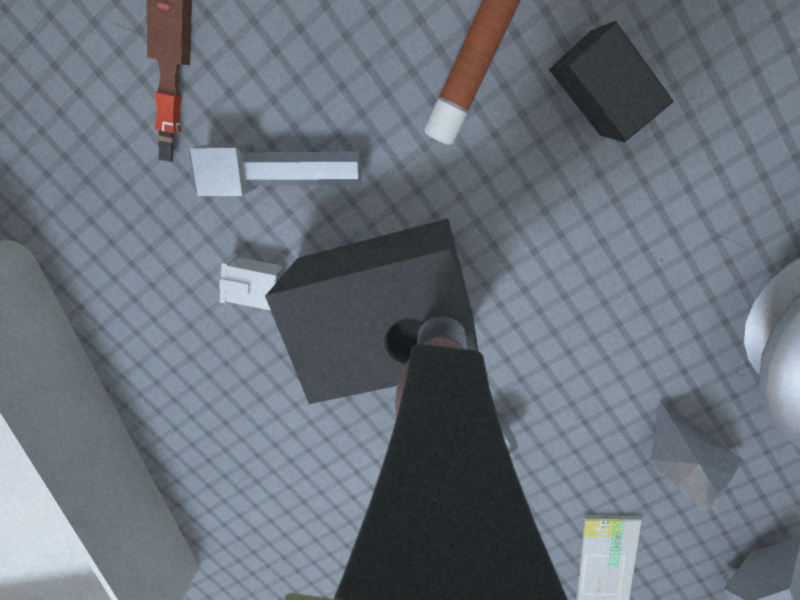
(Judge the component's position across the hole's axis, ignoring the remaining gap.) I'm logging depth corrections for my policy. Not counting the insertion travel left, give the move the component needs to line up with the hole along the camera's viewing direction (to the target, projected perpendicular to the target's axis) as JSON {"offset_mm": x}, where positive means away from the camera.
{"offset_mm": 4}
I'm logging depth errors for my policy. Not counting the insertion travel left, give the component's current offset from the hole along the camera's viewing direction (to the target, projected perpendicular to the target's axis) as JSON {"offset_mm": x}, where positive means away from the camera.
{"offset_mm": -4}
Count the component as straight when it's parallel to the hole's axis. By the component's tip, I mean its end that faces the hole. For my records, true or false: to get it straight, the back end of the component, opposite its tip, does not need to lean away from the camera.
True
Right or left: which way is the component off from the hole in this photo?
It's off to the right.
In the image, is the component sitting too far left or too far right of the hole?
Right
